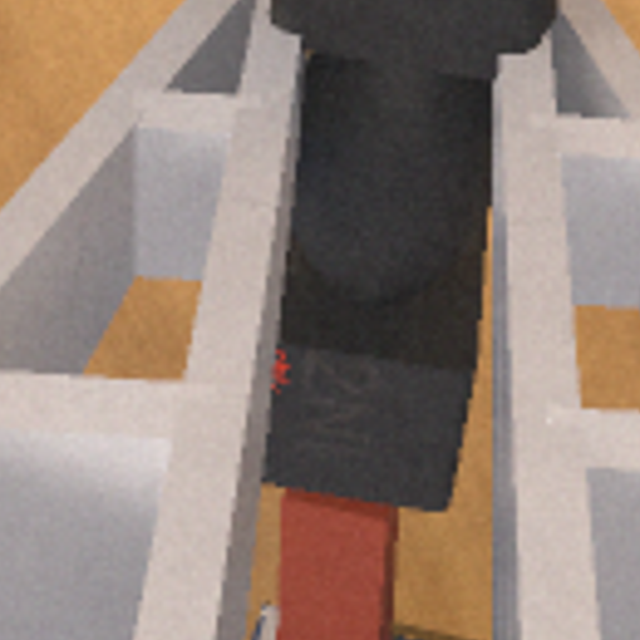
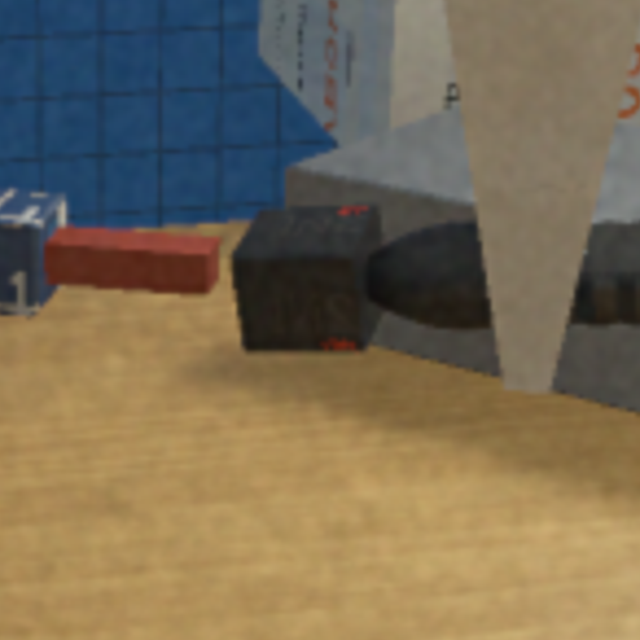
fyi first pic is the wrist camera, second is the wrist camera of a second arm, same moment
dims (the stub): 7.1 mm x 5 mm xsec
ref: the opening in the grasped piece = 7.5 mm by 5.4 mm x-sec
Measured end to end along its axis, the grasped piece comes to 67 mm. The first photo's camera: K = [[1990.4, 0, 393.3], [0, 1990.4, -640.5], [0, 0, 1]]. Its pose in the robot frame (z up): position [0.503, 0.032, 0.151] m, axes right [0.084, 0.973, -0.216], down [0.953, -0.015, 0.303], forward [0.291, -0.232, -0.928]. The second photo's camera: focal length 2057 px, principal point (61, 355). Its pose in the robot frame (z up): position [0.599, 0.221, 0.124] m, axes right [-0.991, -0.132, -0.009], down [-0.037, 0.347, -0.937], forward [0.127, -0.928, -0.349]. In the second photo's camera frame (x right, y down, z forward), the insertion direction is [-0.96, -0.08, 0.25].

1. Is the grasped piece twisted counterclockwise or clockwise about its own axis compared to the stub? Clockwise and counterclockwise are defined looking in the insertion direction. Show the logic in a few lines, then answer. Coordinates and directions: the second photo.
Across its leading end, its midline runs from (244, 230) to (258, 327)
Matched to the stub, that would run from (246, 228) to (257, 330)
So it's rolled about 7° counterclockwise
=> Counterclockwise
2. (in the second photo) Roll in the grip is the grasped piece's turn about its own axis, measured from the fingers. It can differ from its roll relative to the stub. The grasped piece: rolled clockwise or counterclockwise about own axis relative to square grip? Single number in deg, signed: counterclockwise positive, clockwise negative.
-3
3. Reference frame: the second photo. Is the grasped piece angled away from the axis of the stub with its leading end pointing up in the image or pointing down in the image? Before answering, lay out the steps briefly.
Leading end at (251, 279)
30 mm back along its center line: (517, 274)
If it were straight, that would be at (519, 299)
The difference has a component of 25.0 px up in the image
At about 9.13 px/mm, that's 25.0 / 9.13 = 2.7 mm
Its rear end leans asin(2.7 / 30) = 5° that way, so its leading end points down in the image
=> Down
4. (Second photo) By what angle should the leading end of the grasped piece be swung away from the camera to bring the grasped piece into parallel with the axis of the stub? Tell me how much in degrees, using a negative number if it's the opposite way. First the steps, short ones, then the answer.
If it were straight, the grasped piece would be seen about 81° from end-on
It's seen about 73° from end-on
Its rear end leans 81 - 73 = 8° toward the camera, so its leading end points away from the camera
=> -8
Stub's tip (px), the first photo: (343, 478)
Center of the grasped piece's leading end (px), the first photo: (350, 412)
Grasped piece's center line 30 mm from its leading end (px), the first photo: (399, 87)
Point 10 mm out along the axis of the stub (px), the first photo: (348, 360)
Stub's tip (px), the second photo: (214, 266)
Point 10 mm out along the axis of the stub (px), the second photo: (300, 273)
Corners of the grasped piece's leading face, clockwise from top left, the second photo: (260, 205), (274, 300), (242, 355), (227, 256)
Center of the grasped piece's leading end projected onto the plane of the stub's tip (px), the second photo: (213, 276)
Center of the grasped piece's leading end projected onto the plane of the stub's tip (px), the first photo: (347, 463)
